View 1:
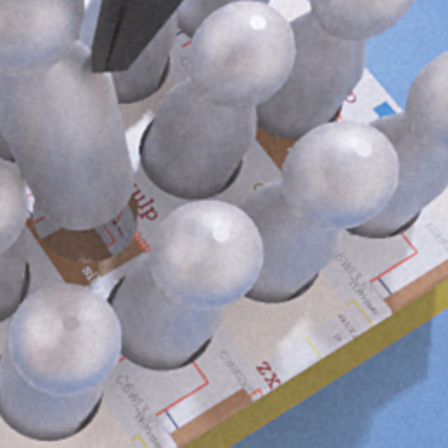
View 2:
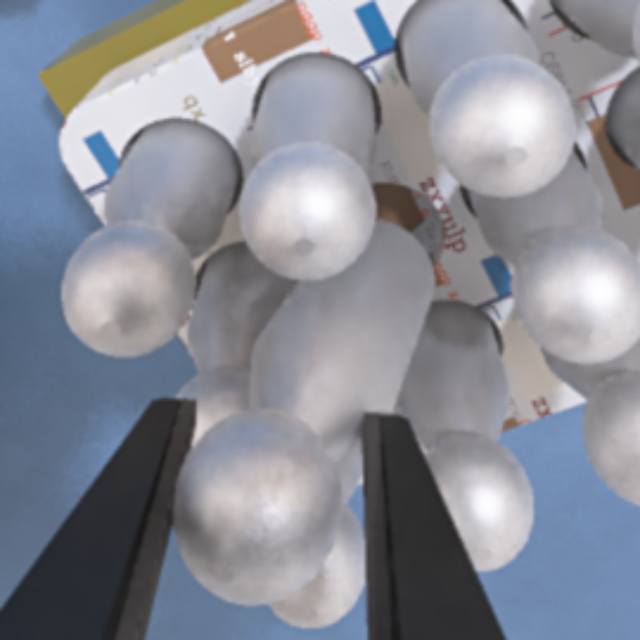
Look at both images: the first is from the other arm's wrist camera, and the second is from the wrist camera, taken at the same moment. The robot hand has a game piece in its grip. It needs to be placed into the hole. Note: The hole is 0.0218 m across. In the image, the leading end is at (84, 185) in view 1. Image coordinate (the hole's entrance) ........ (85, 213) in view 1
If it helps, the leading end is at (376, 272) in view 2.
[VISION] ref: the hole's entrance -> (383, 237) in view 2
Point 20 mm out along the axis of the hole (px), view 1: (100, 164)
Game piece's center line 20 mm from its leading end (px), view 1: (62, 126)
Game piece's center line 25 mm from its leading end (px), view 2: (328, 365)
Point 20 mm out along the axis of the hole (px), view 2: (390, 309)
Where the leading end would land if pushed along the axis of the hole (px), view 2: (374, 235)
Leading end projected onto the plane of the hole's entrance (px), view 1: (77, 211)

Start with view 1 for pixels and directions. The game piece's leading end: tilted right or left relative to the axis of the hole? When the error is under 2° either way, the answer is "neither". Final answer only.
Right

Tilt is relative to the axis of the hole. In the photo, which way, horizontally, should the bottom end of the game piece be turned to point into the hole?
Left

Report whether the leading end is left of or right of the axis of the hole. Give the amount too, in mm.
1.8 mm left

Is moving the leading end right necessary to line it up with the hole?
Yes
